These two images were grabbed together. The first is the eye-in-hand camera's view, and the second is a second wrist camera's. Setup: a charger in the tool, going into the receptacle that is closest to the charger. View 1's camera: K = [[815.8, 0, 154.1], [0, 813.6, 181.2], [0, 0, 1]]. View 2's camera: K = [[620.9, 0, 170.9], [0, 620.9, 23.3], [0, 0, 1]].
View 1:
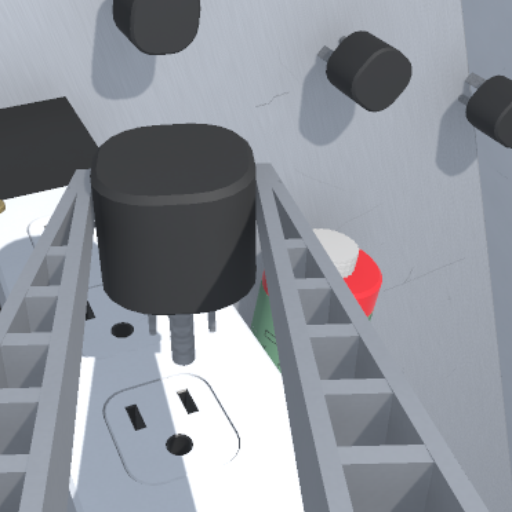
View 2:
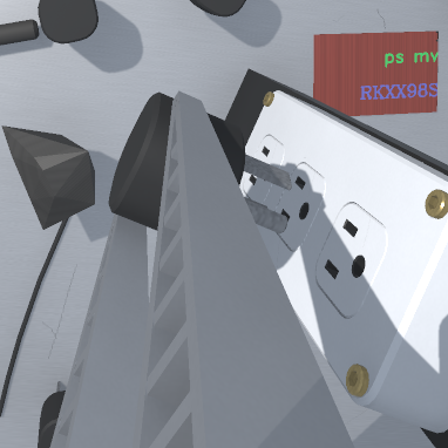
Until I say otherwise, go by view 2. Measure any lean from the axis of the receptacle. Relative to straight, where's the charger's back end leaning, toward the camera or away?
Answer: It's leaning away from the camera.
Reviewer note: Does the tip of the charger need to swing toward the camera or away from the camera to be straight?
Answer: The tip needs to swing 3° away from the camera.
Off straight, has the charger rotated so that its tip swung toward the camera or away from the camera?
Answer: Toward the camera
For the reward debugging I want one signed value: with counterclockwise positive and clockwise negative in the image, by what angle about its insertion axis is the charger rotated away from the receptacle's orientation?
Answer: -20°
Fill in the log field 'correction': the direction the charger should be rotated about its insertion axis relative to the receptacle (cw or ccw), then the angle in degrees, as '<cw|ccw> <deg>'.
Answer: ccw 20
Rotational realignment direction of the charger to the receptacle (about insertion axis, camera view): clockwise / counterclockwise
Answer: counterclockwise
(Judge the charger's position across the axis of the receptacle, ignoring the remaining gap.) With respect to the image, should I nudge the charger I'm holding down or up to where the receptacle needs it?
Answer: down
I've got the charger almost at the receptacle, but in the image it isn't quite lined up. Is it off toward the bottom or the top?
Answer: top
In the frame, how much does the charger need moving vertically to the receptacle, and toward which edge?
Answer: 4.4 mm, toward the bottom edge
